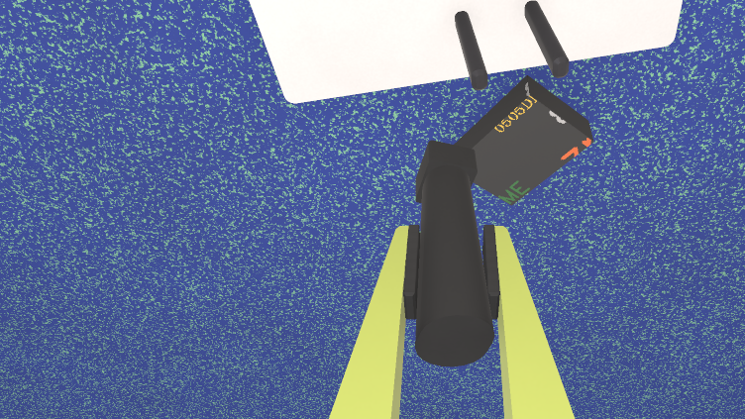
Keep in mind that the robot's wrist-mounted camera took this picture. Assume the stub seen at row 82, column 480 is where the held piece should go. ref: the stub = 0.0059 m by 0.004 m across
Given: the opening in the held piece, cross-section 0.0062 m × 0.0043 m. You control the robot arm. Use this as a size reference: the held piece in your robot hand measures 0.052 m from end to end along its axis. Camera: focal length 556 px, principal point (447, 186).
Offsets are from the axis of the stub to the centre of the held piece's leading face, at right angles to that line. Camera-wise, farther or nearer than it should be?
Farther
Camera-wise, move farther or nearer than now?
Nearer
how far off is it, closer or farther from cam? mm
farther, 18 mm
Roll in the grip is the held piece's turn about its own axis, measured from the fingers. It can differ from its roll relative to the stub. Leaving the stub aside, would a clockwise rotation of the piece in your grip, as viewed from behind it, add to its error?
Yes
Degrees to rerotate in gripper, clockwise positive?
-17°
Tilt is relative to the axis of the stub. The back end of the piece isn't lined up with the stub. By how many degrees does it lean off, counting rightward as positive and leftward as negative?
-4°
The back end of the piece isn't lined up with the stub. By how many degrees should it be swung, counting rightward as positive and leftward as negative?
+4°
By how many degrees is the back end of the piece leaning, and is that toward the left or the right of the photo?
4°, toward the left.
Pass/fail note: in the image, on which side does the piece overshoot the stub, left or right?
Left
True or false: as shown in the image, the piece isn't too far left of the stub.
False
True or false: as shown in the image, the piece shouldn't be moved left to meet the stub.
True
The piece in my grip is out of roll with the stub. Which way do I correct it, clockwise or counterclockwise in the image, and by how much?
Counterclockwise, by 23°.
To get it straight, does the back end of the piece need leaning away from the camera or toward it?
Away from the camera
